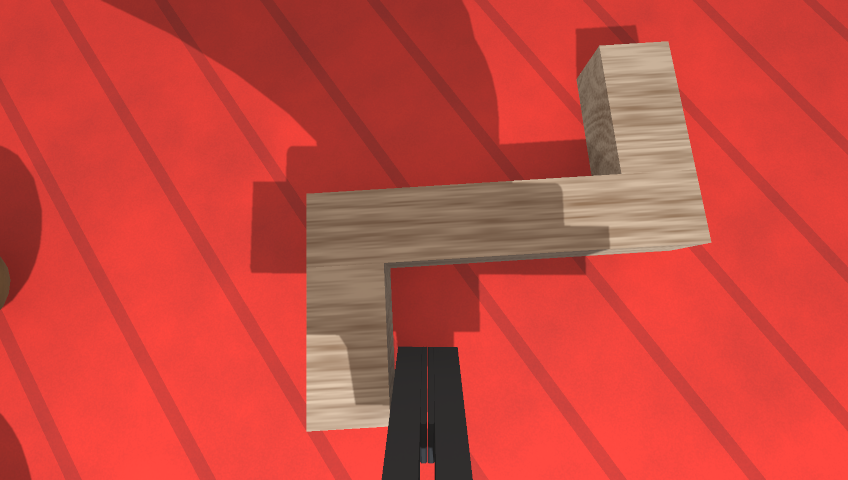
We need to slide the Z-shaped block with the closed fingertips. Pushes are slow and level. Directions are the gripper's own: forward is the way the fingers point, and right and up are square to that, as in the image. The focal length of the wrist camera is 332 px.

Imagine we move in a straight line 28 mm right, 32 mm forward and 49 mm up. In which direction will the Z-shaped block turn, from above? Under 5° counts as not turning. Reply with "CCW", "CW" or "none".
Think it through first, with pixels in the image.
The push goes from [427, 364] to [497, 216].
In the image, it goes mostly up.
The center of mass is at [498, 223].
The push's line passes through the center of mass.
Pushing up, through the center of mass, slides it with almost no turn.
Answer: none
